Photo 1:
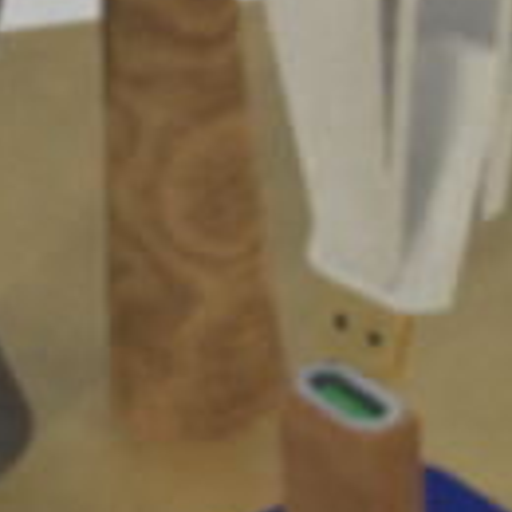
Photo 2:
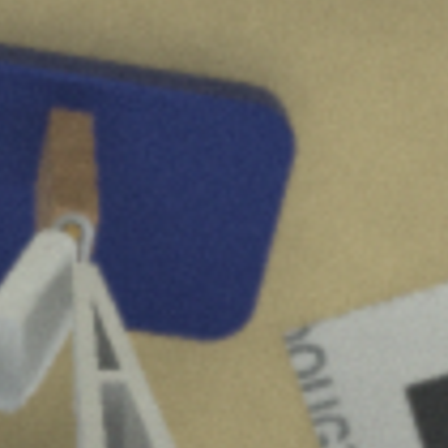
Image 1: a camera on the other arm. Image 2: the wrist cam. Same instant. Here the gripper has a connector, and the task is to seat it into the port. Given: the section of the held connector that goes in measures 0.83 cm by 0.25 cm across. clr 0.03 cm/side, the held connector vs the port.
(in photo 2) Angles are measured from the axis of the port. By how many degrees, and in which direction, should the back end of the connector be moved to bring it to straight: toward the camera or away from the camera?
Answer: 3.9°, away from the camera
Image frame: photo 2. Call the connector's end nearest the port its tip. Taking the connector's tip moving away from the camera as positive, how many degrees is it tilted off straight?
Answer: 3.9°
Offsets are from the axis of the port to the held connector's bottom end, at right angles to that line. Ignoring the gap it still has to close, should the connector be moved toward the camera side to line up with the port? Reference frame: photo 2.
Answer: No
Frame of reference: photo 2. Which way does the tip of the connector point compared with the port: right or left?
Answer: Right
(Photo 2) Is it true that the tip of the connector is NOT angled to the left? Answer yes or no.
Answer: yes
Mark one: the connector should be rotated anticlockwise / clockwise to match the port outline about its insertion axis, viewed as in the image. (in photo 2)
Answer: clockwise
